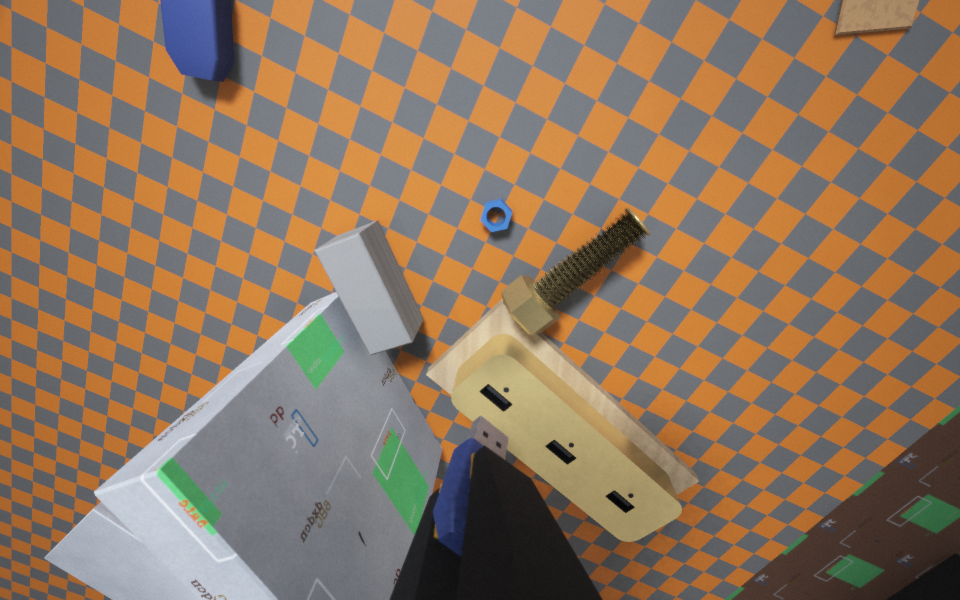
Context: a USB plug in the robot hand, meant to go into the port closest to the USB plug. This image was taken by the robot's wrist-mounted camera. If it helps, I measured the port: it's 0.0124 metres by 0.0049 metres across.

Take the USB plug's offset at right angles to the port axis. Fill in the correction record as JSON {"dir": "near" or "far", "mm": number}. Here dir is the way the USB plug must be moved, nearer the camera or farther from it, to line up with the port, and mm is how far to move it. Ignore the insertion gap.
{"dir": "far", "mm": 2.1}

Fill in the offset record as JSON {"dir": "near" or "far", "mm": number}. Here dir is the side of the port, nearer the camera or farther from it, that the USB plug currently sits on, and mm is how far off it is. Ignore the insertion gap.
{"dir": "near", "mm": 2.1}

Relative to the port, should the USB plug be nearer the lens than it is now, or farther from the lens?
Farther

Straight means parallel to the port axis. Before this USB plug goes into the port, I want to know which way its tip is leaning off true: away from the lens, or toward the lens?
Toward the lens

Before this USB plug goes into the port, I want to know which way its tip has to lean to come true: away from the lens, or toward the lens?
Away from the lens

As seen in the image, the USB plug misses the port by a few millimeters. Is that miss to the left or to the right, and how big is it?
To the left, 0.9 mm

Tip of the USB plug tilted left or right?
Right

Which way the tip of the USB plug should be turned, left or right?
It should be turned to the left.
